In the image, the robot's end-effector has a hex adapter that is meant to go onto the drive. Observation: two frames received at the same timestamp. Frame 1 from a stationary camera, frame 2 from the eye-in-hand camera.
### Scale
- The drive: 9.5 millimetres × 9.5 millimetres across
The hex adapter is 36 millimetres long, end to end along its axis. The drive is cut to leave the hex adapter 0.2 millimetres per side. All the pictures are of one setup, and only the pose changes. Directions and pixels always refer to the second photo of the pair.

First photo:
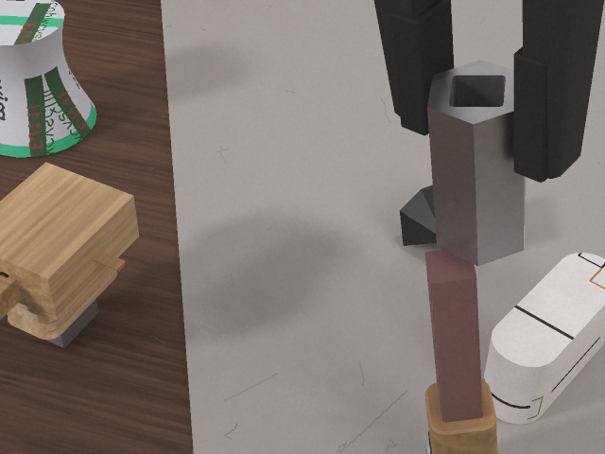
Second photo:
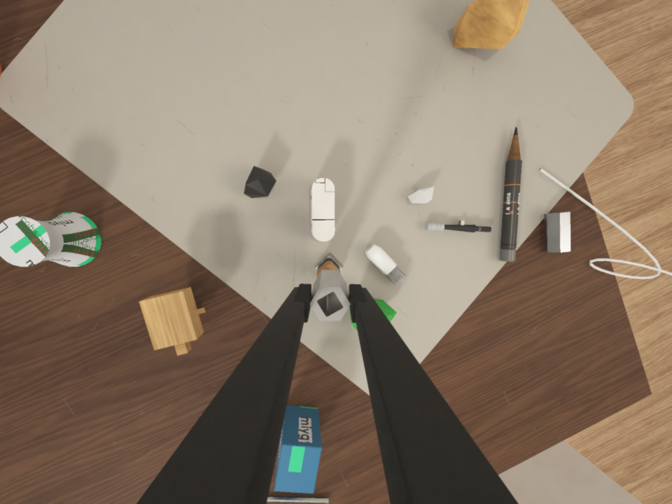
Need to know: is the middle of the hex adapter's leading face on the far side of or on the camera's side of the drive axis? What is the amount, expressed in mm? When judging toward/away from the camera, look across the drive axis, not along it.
9 mm to the camera's side
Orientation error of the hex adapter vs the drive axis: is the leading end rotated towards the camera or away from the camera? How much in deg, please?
0°
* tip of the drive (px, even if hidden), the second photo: [327, 296]
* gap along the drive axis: 3 mm

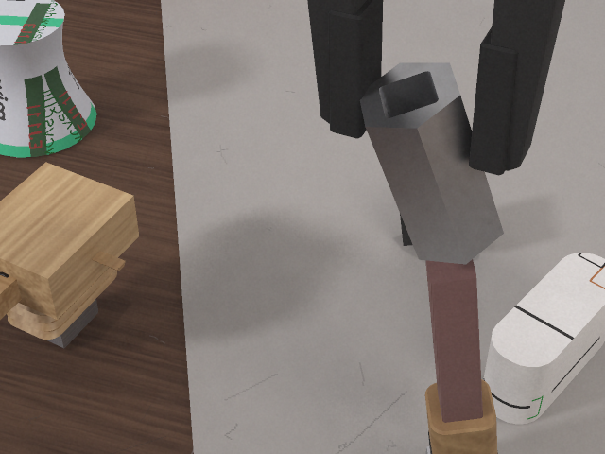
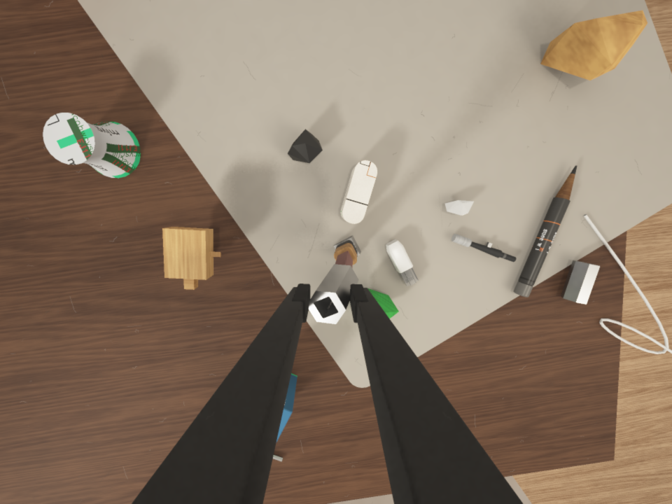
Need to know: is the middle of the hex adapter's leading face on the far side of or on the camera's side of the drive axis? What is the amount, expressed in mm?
2 mm to the camera's side
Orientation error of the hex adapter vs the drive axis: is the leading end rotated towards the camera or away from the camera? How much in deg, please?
8° towards
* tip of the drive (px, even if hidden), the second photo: [341, 276]
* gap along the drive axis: 8 mm

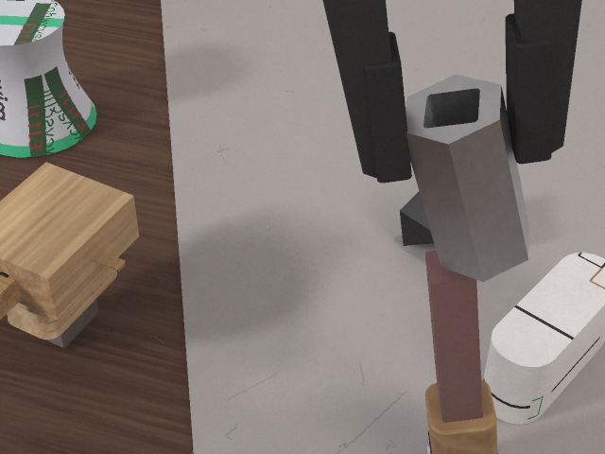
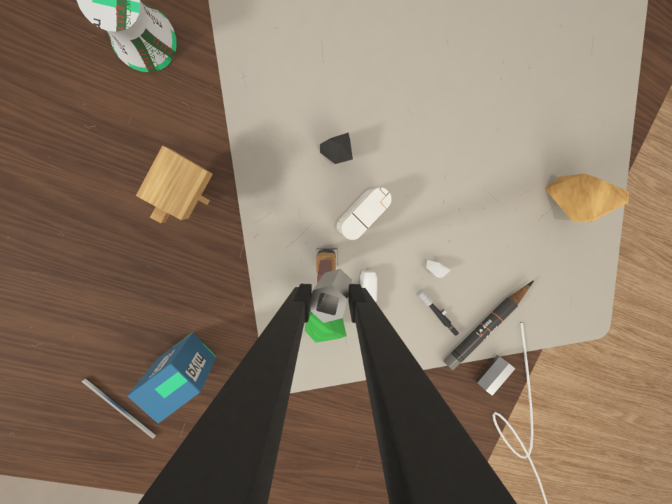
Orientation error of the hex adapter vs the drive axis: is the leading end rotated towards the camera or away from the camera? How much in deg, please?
0°
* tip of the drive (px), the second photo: [324, 282]
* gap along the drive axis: 4 mm
